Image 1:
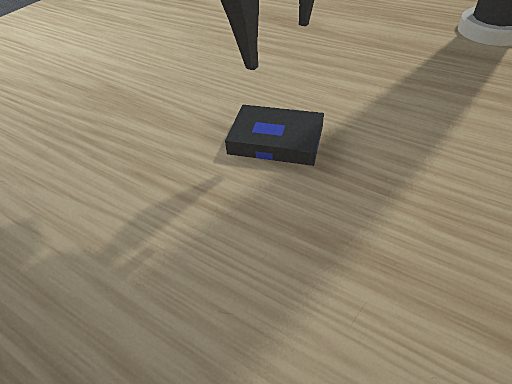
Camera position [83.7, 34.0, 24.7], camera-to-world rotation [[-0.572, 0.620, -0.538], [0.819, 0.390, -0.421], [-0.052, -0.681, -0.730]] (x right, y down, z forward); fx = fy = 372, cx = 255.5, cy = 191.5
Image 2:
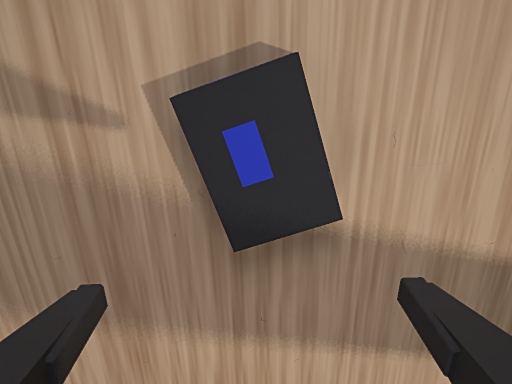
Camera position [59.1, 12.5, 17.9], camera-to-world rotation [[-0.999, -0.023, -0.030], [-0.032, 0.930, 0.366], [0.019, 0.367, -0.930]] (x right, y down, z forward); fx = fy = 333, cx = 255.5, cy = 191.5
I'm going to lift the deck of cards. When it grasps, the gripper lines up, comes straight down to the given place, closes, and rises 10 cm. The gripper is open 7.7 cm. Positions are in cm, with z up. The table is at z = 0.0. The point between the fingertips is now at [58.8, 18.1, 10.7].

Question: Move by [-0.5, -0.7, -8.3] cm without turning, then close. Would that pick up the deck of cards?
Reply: No

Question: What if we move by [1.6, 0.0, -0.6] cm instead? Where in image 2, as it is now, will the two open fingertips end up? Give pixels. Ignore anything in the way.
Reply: [57, 280] and [334, 275]

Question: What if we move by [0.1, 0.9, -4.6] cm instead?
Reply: [153, 237] and [345, 233]

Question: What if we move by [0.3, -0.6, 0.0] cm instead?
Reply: [91, 275] and [390, 269]
